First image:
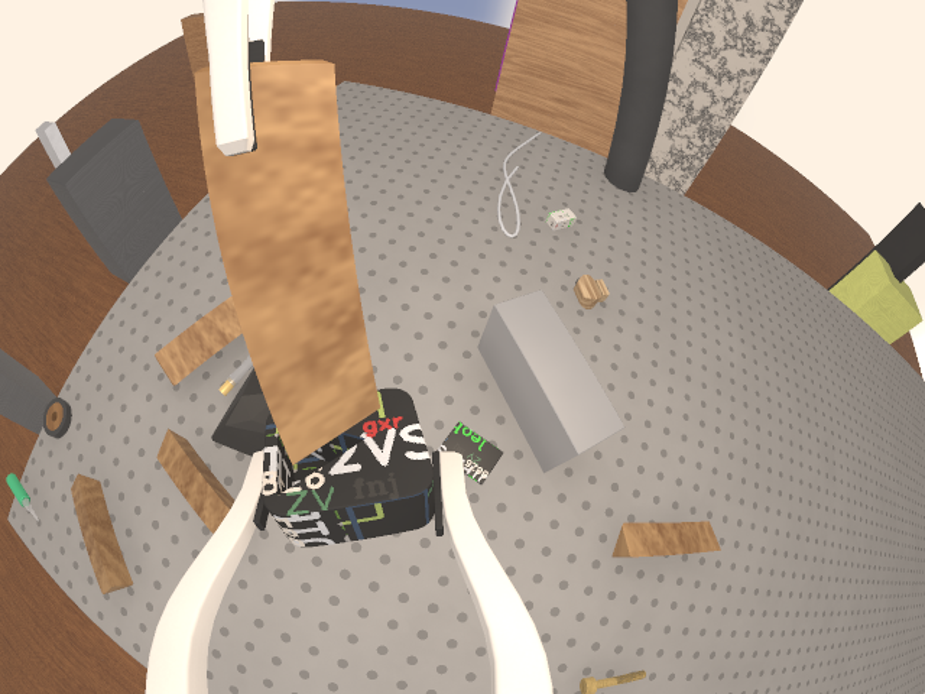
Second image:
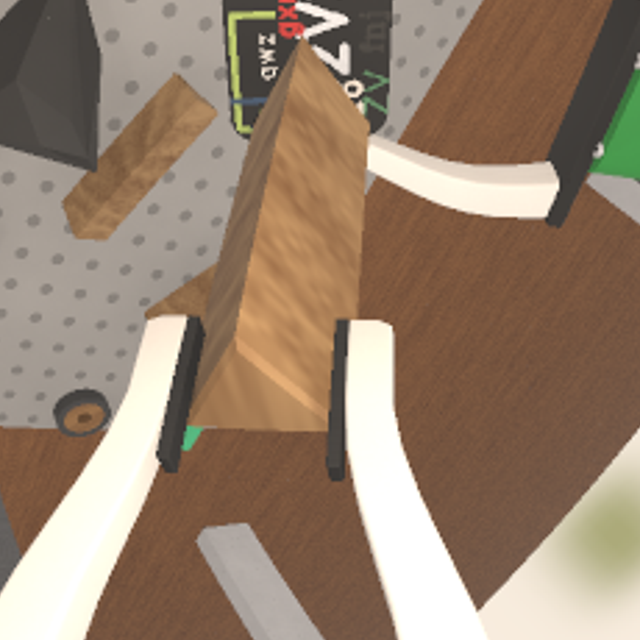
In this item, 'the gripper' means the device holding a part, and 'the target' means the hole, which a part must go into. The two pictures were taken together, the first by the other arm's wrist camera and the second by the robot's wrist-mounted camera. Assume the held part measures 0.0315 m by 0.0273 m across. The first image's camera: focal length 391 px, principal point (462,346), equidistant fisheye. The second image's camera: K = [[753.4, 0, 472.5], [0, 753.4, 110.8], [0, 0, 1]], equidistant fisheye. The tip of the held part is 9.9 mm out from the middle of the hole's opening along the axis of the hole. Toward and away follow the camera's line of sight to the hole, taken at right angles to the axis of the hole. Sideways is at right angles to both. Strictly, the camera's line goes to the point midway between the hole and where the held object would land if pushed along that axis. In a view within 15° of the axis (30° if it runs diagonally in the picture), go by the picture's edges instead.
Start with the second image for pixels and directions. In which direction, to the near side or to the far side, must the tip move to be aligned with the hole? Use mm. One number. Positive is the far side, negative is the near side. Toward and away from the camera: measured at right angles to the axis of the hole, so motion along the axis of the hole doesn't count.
7.4

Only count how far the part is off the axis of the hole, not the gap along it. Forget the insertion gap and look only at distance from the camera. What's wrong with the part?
Too close to the camera.

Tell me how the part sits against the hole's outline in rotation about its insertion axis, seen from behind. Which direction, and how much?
Counterclockwise, 4 degrees

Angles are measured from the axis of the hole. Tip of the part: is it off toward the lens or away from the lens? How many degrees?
Toward the lens, 2°

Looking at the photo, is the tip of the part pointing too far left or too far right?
It's pointing too far right.

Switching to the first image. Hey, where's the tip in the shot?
(322,424)

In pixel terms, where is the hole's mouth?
(306,447)

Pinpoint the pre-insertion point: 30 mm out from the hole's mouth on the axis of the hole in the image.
(280,376)

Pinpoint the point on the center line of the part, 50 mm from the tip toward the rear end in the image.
(278,259)

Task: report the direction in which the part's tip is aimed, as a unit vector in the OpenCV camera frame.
[0.04, 0.87, 0.50]

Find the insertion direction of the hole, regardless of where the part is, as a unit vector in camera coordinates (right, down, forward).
[-0.04, 0.79, 0.61]

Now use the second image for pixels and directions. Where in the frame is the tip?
(308,93)

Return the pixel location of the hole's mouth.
(306,97)

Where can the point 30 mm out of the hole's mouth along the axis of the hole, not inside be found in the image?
(311,161)

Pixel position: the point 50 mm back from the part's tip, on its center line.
(283,225)

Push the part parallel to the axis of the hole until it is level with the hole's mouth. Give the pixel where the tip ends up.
(307,74)

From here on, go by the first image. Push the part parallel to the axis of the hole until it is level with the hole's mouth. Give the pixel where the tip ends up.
(328,445)

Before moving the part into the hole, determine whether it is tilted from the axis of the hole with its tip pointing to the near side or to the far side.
near side

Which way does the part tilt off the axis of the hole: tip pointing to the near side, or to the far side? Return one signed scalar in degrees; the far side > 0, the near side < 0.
-9
